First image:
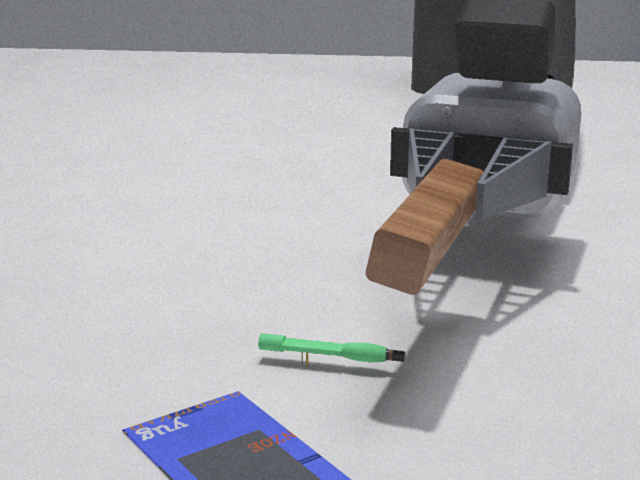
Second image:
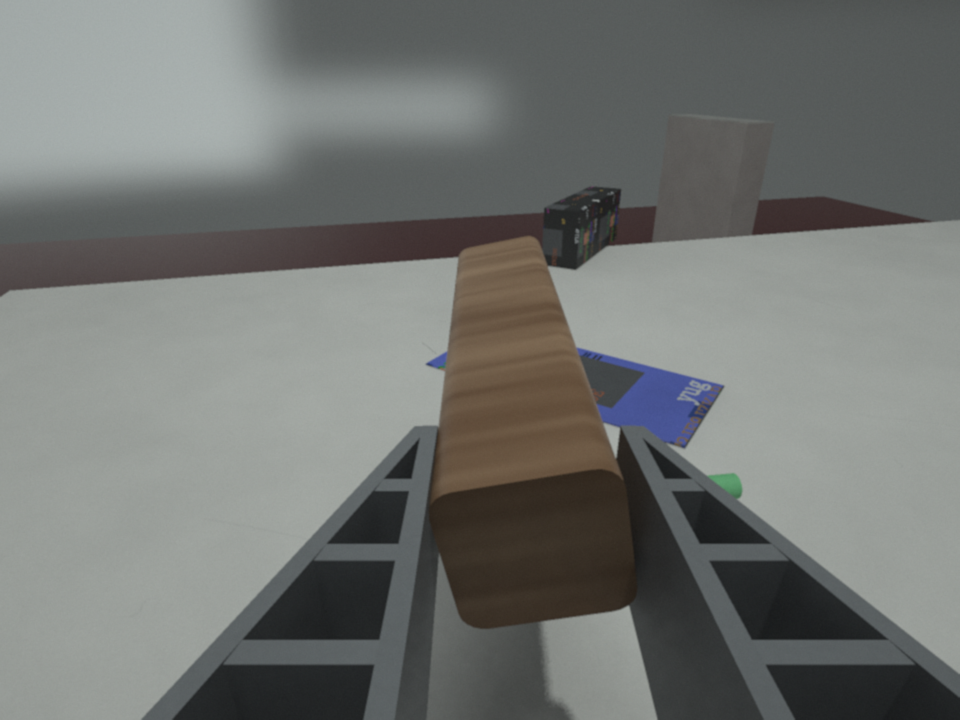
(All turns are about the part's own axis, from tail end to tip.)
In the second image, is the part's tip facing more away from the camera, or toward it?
Away

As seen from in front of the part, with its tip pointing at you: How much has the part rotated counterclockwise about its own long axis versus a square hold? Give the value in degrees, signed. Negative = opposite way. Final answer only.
-11
